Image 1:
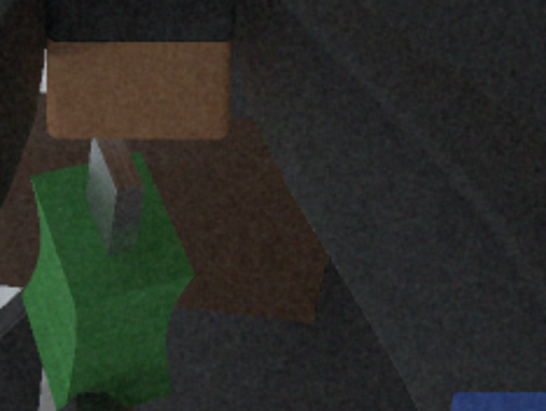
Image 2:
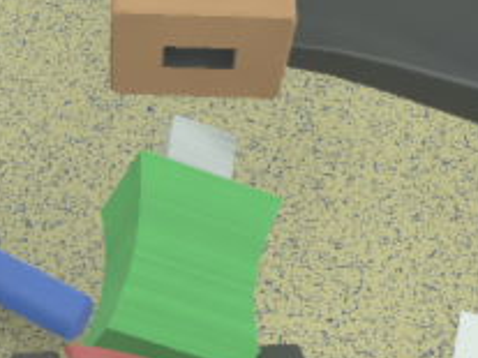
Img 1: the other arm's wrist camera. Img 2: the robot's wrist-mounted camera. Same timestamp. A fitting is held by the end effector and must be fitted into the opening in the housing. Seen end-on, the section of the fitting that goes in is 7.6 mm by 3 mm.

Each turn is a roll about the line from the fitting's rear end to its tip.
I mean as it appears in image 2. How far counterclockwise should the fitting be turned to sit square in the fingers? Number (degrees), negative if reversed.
+20
